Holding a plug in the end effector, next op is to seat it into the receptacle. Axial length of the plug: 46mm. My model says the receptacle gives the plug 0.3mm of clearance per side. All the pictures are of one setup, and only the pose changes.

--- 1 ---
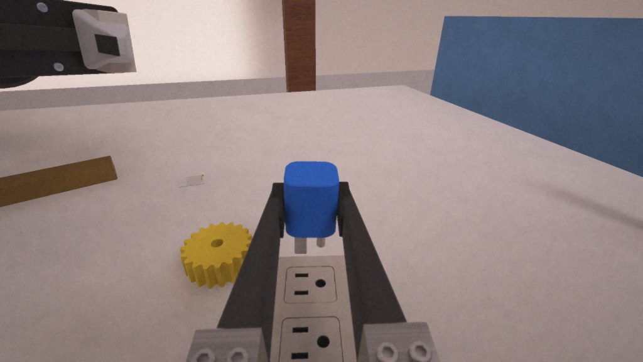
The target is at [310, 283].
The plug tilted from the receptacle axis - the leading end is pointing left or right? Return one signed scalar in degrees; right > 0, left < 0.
-2

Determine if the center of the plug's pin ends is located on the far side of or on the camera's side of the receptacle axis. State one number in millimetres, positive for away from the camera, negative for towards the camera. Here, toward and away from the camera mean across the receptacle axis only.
+5.5

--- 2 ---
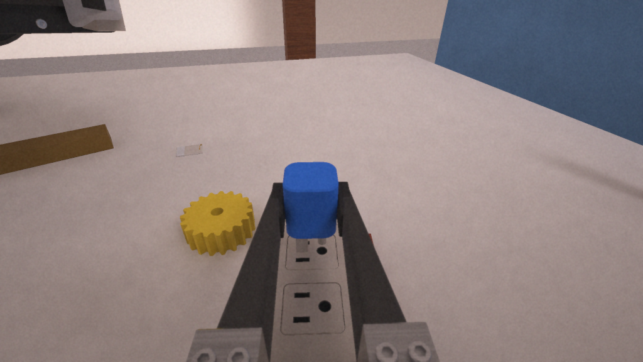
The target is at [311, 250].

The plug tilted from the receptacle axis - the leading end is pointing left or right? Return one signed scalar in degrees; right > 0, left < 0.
0

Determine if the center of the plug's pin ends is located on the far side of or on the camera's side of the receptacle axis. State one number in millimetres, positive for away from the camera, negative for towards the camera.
0.0

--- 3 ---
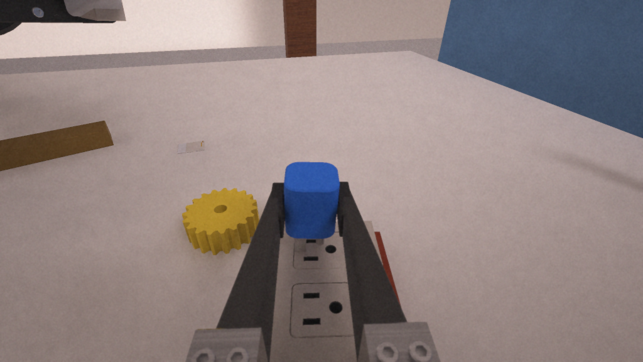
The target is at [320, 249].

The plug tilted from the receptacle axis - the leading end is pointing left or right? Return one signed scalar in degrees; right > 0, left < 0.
-2

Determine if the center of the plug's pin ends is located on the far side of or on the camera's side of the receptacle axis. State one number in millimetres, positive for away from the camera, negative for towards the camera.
+4.5

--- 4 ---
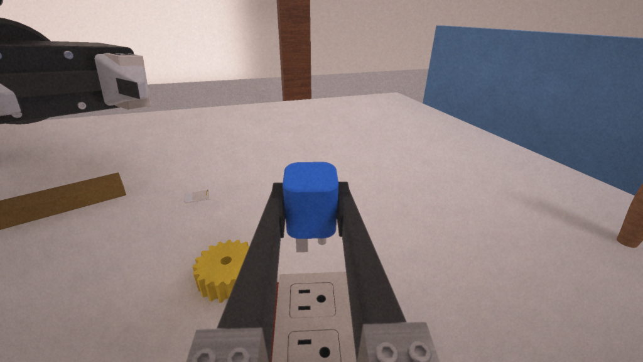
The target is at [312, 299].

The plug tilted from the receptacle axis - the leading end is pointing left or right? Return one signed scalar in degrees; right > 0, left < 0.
0

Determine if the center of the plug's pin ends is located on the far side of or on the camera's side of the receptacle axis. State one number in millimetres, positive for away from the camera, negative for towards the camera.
-1.8

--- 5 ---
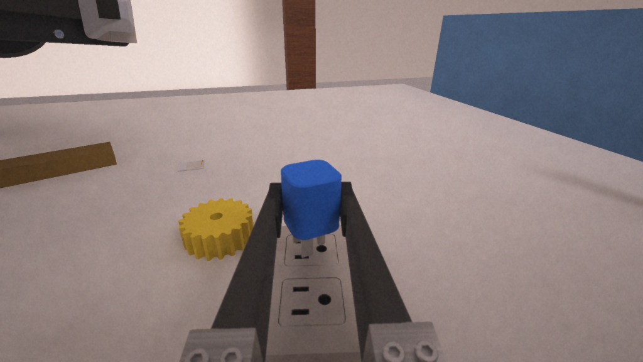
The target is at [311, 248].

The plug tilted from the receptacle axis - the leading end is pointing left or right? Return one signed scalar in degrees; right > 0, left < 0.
0

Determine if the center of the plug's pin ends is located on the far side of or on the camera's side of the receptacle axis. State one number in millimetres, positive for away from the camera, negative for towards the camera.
-2.4

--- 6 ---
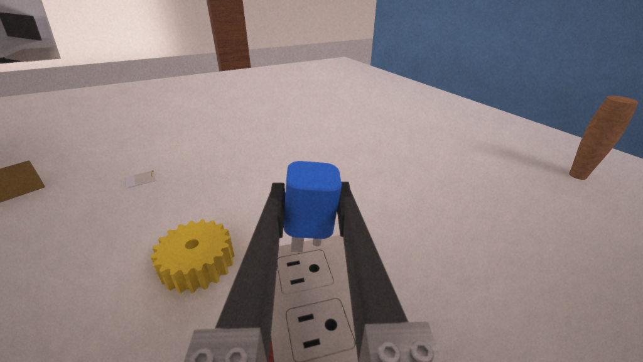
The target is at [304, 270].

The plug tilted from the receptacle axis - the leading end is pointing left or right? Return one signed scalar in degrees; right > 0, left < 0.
-6

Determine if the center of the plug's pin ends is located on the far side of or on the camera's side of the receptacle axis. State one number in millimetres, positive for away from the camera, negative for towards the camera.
+5.5

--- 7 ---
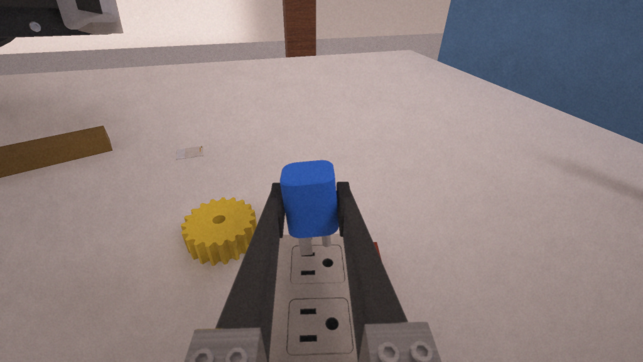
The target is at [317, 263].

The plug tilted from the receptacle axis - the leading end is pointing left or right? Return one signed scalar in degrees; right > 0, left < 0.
+5

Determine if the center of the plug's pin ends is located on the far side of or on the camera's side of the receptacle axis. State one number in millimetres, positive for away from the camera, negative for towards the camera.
+4.0

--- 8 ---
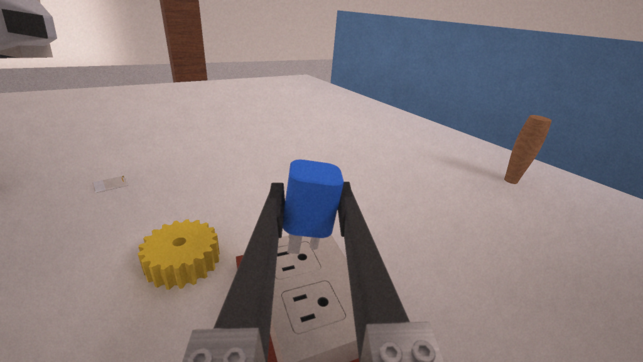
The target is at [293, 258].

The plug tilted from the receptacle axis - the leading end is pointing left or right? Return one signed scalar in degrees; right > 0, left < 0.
-5

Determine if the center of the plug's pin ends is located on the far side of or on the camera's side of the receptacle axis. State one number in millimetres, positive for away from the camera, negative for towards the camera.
-14.6
